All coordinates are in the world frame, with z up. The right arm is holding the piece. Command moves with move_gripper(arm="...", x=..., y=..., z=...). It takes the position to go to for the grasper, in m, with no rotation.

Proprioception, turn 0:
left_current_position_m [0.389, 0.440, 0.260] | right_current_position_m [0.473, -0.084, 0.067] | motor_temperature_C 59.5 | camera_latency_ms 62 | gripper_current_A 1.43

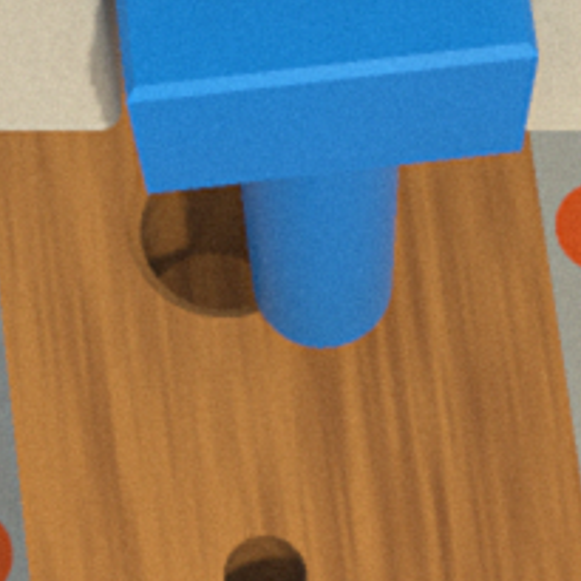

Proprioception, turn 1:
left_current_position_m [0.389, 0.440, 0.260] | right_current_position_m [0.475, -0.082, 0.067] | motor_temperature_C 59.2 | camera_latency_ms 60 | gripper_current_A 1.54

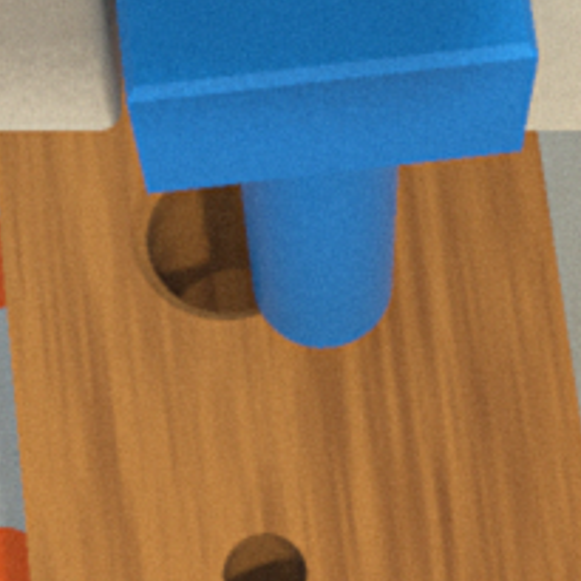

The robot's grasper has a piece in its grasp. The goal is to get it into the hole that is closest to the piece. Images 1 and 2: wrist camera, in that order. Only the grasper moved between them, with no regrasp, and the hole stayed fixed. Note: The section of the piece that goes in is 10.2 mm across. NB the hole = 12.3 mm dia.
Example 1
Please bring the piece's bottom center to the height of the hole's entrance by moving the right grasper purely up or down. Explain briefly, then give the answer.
Now at [0.475, -0.082, 0.067]
Move by [0.000, 0.000, -0.002]
x: 0.475 + 0.000 = 0.475
y: -0.082 + 0.000 = -0.082
z: 0.067 - 0.002 = 0.065
Final answer: move_gripper(arm="right", x=0.475, y=-0.082, z=0.065)
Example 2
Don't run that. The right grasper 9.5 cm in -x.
move_gripper(arm="right", x=0.380, y=-0.082, z=0.067)
